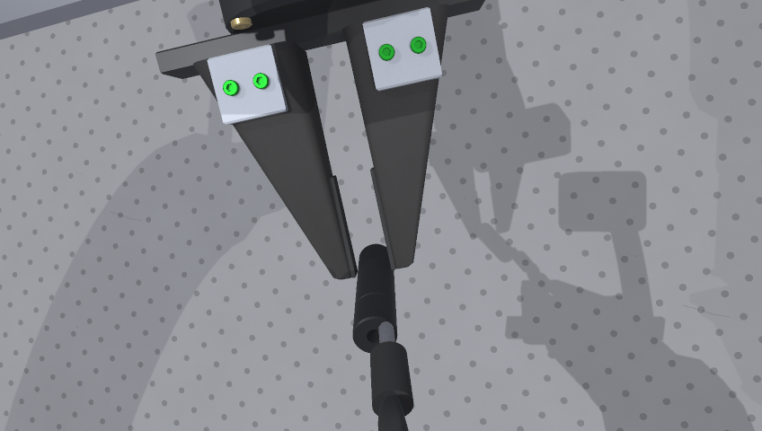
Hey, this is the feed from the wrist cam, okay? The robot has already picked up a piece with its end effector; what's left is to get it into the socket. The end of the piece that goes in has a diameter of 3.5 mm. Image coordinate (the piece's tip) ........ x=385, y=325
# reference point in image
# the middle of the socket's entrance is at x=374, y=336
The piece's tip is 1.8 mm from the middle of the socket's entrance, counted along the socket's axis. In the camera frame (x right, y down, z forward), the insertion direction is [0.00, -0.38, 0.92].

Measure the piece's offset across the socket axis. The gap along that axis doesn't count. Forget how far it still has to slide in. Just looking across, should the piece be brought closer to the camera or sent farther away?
farther away

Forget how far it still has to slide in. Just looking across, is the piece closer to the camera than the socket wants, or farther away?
closer

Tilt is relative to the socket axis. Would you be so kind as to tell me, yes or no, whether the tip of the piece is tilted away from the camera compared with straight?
No

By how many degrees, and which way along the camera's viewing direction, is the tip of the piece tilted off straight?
5° toward the camera

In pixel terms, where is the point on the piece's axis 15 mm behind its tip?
x=390, y=373

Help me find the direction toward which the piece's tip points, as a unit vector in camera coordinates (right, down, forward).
[-0.05, -0.47, 0.88]

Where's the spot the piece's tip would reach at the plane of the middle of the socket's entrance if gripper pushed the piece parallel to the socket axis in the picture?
x=385, y=321

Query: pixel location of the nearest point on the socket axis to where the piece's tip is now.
x=374, y=340
